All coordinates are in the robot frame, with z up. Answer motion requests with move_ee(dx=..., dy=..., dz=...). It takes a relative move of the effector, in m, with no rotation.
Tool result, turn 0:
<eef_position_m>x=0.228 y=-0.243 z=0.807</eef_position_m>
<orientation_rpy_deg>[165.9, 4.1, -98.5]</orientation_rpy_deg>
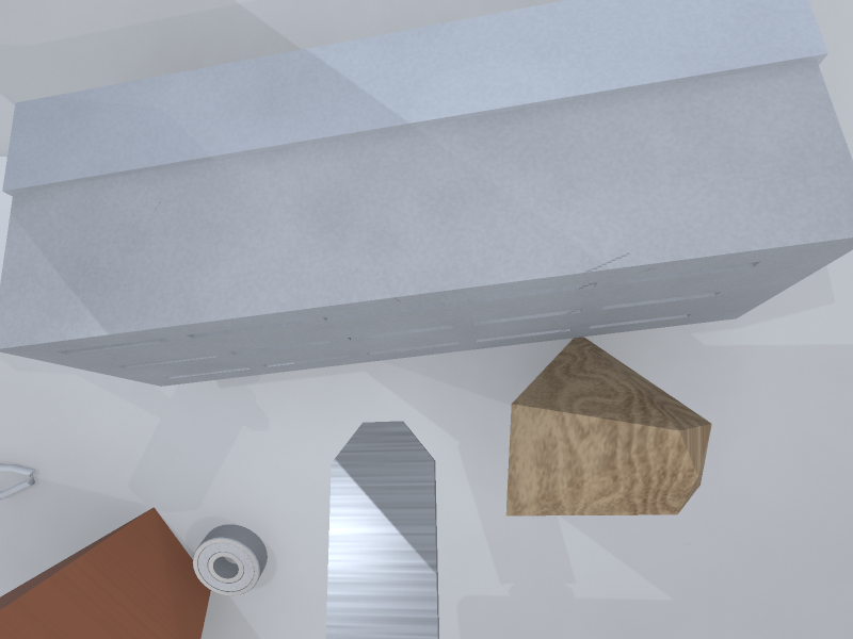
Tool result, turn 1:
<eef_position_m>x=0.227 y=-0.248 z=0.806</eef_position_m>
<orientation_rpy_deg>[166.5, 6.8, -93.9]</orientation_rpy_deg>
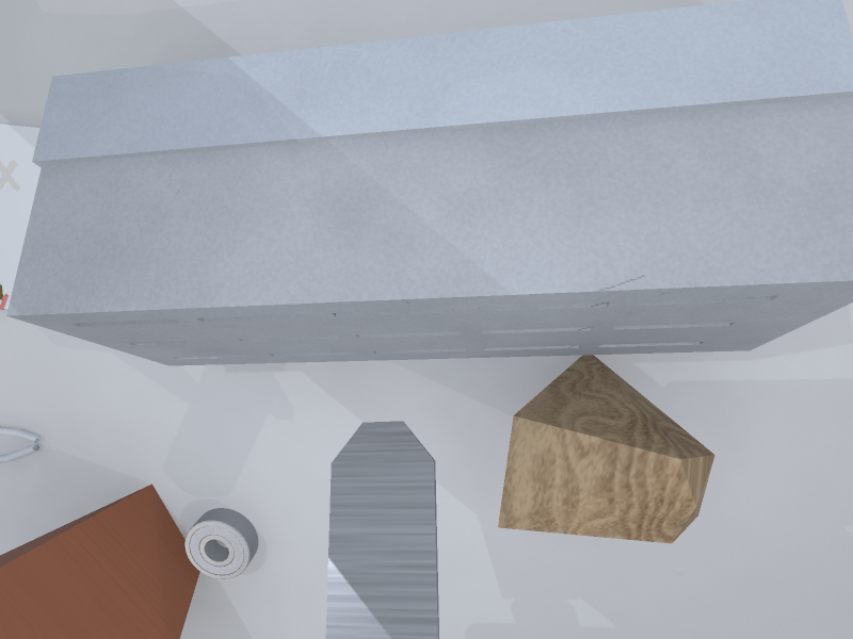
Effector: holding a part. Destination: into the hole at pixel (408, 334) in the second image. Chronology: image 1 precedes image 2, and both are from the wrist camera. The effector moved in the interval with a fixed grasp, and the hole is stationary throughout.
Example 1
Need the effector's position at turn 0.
x=0.228 y=-0.243 z=0.807
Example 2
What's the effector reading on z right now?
0.806 m
